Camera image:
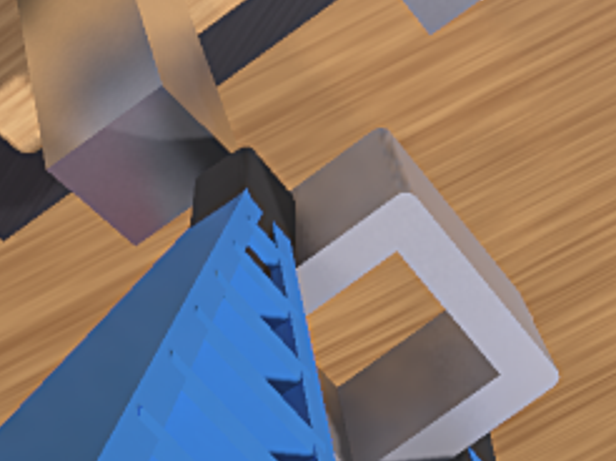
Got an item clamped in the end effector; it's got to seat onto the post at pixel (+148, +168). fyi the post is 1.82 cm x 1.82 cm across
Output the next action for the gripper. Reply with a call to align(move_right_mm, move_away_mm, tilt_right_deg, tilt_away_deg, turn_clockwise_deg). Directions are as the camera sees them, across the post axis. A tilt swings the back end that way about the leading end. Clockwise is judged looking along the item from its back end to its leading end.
align(-20.4, -26.2, 5, 16, 0)
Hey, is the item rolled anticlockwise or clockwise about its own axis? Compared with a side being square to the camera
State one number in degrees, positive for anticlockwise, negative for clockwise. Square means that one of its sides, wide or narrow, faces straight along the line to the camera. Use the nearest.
23
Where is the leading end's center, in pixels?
x=354, y=286
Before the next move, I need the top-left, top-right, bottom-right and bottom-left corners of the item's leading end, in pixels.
x=176, y=273, x=382, y=121, x=524, y=298, x=328, y=438
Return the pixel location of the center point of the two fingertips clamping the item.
x=348, y=308
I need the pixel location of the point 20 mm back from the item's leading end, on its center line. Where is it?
x=375, y=365
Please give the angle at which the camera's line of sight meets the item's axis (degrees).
30°
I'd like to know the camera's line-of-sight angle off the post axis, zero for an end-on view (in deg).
39°
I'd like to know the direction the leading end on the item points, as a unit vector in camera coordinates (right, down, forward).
[-0.13, -0.32, 0.94]
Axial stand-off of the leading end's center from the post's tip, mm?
6.6 mm
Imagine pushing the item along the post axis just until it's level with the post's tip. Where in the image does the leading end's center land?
x=341, y=254
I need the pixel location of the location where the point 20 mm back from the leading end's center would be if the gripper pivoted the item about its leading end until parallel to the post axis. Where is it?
x=399, y=393
